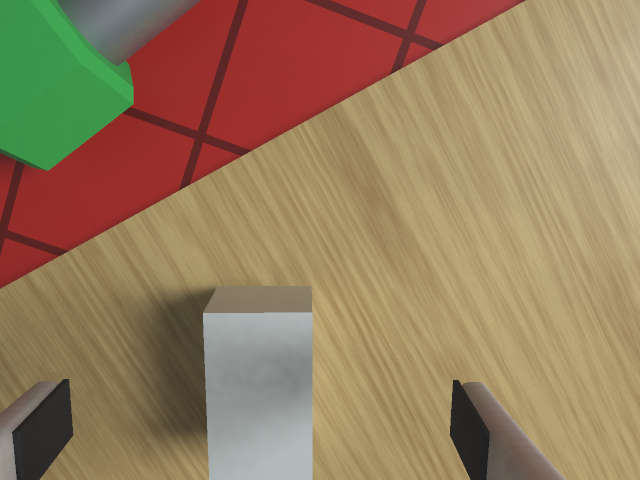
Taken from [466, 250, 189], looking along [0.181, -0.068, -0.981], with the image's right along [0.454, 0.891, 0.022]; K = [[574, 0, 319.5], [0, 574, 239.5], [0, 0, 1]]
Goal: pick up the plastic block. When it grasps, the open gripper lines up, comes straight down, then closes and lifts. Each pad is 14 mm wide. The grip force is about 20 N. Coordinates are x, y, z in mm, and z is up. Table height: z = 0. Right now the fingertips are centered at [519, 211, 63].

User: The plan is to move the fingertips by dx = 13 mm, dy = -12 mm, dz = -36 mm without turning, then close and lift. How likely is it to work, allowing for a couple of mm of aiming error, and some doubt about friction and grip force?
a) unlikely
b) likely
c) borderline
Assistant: c
